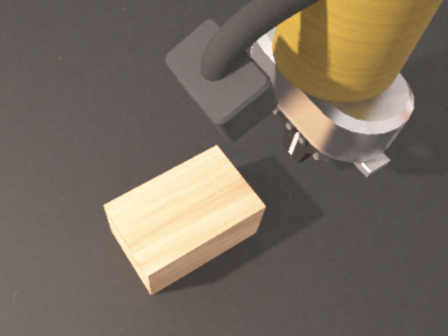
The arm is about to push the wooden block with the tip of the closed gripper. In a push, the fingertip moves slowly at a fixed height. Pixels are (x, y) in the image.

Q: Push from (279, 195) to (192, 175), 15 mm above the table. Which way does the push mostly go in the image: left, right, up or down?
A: left

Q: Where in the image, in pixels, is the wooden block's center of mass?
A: (184, 219)

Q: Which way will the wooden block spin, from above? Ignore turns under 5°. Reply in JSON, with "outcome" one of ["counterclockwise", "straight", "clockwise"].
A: {"outcome": "counterclockwise"}
